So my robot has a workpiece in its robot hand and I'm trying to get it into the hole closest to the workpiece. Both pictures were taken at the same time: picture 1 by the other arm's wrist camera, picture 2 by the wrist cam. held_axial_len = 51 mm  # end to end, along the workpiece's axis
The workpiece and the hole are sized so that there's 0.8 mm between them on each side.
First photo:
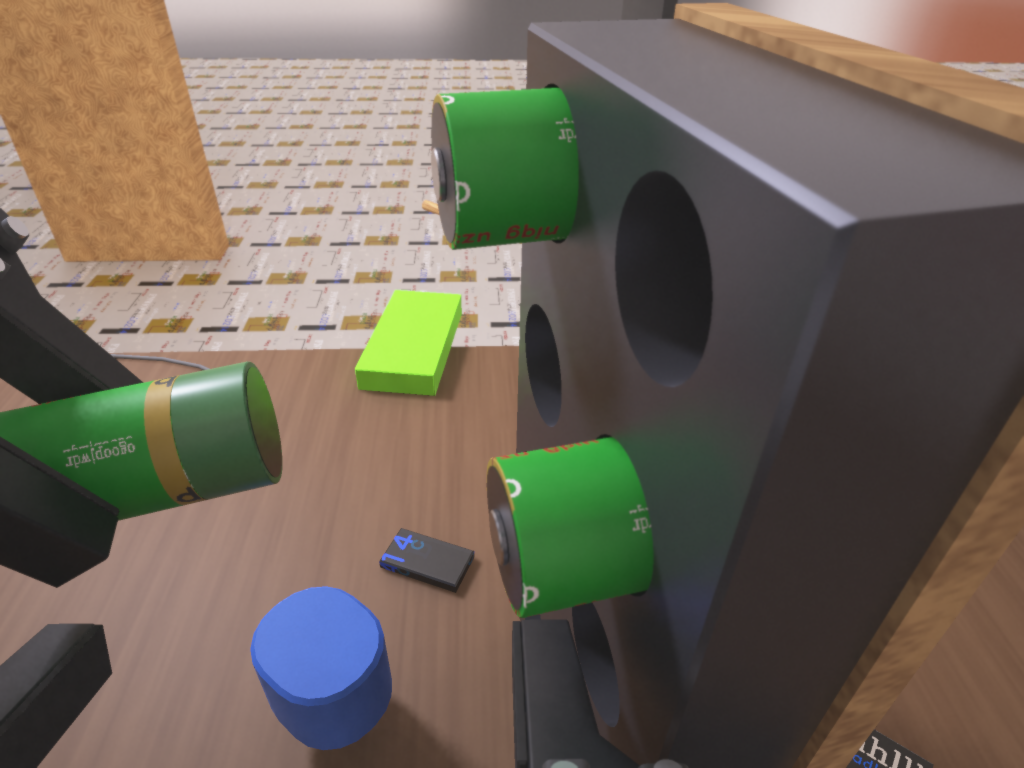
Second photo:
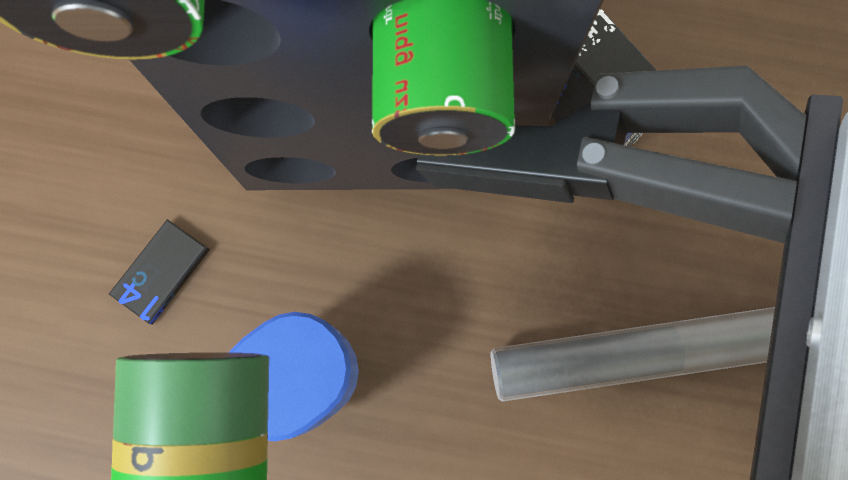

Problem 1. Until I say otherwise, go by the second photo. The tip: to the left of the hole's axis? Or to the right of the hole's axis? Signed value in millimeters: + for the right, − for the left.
1
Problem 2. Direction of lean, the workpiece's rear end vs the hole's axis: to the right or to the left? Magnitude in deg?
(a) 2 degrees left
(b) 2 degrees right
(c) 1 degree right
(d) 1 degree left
b
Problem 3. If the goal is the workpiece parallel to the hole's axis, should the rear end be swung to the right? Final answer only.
no
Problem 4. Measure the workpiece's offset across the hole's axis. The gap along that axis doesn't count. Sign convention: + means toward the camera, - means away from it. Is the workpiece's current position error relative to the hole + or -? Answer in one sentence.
The error is -.
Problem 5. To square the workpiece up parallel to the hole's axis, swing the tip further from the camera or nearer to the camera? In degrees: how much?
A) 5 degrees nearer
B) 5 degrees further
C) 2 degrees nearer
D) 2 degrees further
B
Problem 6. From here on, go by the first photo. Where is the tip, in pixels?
(265, 422)
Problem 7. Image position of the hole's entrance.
(541, 365)
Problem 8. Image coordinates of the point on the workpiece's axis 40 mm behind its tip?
(59, 467)
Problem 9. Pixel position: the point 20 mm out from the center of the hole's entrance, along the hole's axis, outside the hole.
(453, 378)
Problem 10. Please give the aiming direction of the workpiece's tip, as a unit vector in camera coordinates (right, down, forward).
[0.96, -0.22, 0.15]
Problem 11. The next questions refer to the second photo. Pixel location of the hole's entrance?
(206, 34)
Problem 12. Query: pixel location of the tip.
(194, 355)
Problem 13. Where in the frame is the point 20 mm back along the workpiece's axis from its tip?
(191, 470)
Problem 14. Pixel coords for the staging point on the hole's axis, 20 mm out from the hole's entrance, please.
(200, 135)
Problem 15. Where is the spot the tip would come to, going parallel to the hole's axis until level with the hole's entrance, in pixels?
(212, 44)
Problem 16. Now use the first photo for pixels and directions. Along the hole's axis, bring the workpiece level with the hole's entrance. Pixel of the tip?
(540, 381)
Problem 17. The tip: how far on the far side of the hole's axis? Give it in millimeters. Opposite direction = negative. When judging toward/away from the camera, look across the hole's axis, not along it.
3
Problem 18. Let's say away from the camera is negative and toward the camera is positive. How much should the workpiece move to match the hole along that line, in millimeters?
+3 mm
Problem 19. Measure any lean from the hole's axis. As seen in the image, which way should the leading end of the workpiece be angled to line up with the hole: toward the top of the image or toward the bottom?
bottom
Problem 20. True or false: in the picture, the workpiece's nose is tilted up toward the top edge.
True
